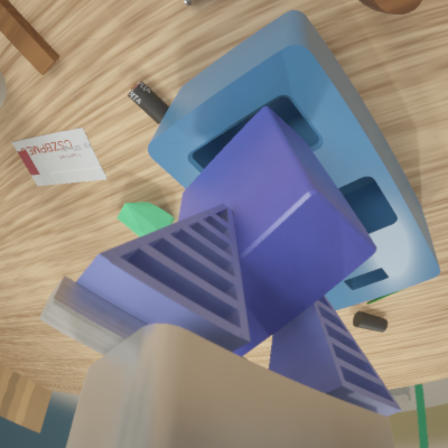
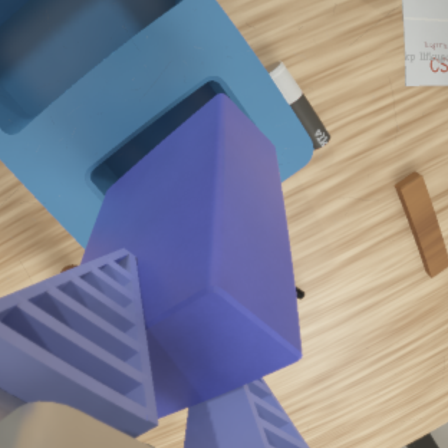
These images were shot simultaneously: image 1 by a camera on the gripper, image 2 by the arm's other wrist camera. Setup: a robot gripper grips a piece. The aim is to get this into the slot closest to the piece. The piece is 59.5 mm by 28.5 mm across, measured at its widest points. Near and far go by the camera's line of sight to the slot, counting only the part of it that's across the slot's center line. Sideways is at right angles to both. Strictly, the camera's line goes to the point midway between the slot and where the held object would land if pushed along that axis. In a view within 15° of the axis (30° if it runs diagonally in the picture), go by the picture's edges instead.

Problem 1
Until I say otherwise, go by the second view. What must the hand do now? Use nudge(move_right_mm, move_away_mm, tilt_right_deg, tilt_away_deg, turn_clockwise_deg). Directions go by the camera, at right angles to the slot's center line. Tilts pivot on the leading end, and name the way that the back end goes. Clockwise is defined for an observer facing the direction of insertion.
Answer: nudge(-2.8, -1.3, 16, -11, 9)

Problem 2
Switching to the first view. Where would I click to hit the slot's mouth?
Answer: (252, 150)

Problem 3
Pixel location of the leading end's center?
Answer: (243, 169)

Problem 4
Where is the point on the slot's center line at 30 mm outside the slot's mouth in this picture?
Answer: (246, 189)

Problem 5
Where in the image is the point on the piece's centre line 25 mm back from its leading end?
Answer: (247, 192)

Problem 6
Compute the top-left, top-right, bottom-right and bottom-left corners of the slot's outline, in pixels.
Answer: (188, 157), (285, 96), (322, 143), (226, 194)

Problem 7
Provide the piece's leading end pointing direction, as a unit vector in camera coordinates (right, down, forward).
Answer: [-0.11, -0.50, 0.86]

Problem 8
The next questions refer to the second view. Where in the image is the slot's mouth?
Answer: (174, 158)

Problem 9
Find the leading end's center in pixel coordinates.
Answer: (187, 169)

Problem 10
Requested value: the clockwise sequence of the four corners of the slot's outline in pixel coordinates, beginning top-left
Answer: (85, 176), (215, 77), (261, 142), (136, 233)

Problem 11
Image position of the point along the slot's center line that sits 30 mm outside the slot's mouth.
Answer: (182, 181)

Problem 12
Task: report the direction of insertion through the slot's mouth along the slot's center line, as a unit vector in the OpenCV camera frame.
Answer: [-0.08, -0.46, 0.88]

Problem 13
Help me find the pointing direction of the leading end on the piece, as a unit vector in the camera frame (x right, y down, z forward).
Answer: [0.11, -0.68, 0.73]

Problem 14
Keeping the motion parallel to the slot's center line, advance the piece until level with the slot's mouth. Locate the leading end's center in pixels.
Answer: (182, 158)

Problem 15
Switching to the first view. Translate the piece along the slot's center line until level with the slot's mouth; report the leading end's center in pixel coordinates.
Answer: (246, 149)
